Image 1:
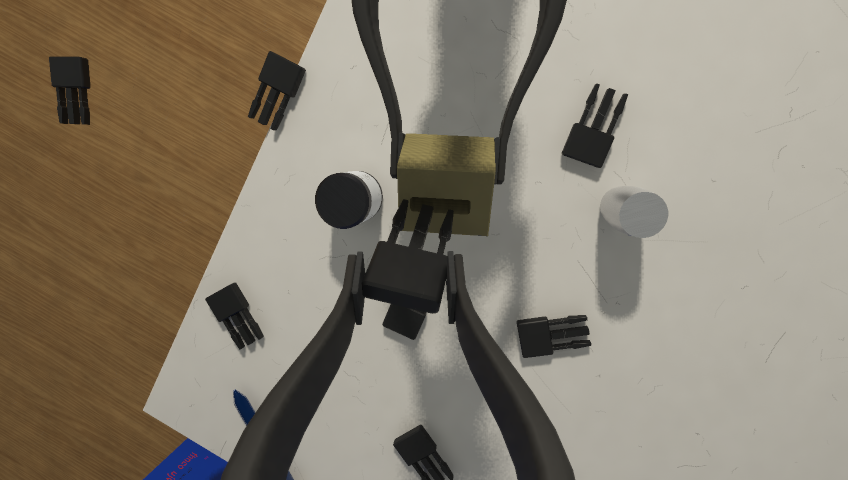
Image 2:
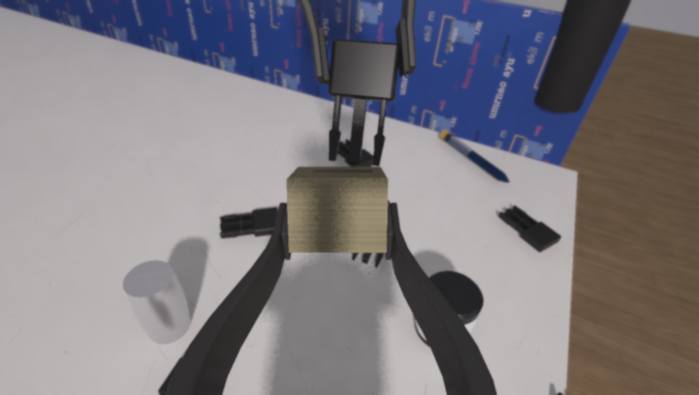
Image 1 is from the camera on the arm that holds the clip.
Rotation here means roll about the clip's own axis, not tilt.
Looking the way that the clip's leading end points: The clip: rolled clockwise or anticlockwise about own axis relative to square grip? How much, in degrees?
7 degrees clockwise
